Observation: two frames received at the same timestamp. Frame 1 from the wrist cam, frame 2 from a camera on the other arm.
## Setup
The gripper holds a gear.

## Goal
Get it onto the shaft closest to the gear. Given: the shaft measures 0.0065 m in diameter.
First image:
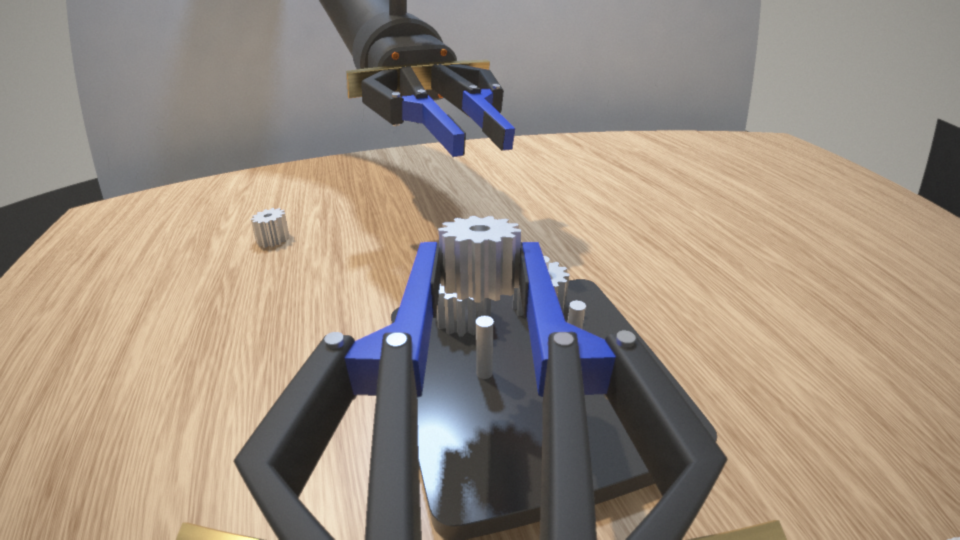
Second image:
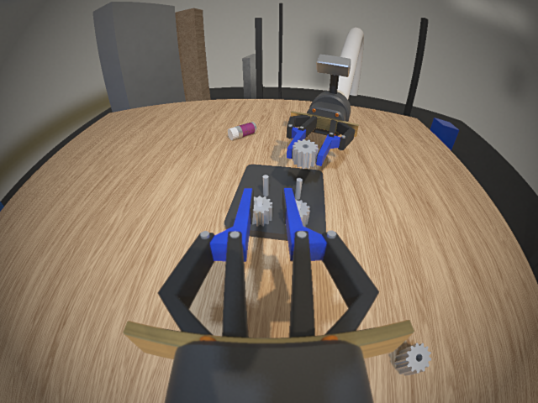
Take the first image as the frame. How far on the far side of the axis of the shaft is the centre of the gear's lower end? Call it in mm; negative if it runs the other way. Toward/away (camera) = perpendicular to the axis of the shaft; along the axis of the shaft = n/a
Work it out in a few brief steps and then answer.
The first image: leading end at (480, 283), shaft at (484, 321)
The second image: leading end at (304, 161), shaft at (299, 179)
Let g be the gap along the axis, d the offset away from the first image's camera, and s the offset to the right in the first image
s ≈ -1.6 mm
In the first image it looks 12.5 mm out along the axis: 0.8 g + 0.61 d = 12.5
In the second image it looks 21.0 mm out along the axis: 0.8 g - 0.58 d + 0.14 s = 21.0
Solving: g = 21.2 mm, d = -7.3 mm
Final answer: -7.3

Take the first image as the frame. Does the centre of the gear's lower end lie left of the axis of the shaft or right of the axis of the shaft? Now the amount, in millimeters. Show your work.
Leading end at (480, 283), shaft at (484, 321)
Gap along the axis ≈ 21.3 mm
Pushed straight on, it lands at (480, 333)
Its miss has a component of 4.4 px left
Scale that way ≈ 2.72 px/mm
Offset = 4.4 / 2.72 = 1.6 mm
Final answer: Left, 1.6 mm

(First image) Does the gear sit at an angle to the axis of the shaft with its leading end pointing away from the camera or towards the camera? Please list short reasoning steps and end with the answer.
If it were straight, the gear would be seen about 57° from end-on
It's seen about 64° from end-on
Its upper end leans 64 - 57 = 7° away from the camera, so its leading end points towards the camera
Final answer: Towards

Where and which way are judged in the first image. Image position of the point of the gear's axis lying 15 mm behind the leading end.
(479, 242)

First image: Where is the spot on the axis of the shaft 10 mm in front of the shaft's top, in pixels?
(484, 299)

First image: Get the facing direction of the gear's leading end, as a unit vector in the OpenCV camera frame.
[0.00, 0.91, 0.41]

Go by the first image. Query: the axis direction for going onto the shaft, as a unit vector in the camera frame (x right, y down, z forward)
[0.00, 0.86, 0.51]

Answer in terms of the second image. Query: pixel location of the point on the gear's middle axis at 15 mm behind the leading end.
(305, 149)

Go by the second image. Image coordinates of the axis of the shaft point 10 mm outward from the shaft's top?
(300, 172)

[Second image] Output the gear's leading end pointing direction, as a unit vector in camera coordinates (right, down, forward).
[0.05, 0.66, 0.75]

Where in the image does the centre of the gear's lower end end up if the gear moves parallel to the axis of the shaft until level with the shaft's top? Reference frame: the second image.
(302, 176)

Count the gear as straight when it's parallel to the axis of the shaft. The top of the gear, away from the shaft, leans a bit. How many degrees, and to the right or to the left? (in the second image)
2° to the left

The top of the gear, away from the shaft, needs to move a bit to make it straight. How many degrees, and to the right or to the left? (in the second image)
2° to the right

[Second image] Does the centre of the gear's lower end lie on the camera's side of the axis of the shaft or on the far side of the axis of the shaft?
Far side

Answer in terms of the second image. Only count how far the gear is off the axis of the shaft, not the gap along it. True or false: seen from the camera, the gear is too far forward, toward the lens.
False
